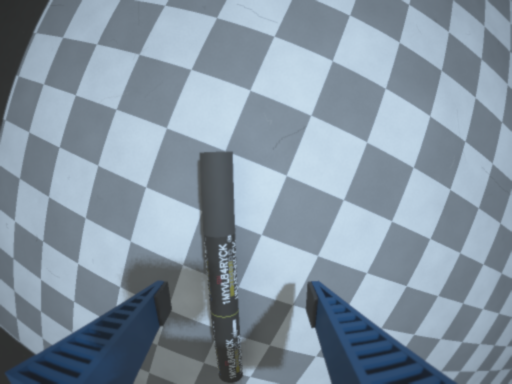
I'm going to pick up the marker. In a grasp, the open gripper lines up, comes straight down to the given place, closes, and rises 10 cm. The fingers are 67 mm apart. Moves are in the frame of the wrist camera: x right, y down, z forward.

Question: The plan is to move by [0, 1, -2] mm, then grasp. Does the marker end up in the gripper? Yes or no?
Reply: No
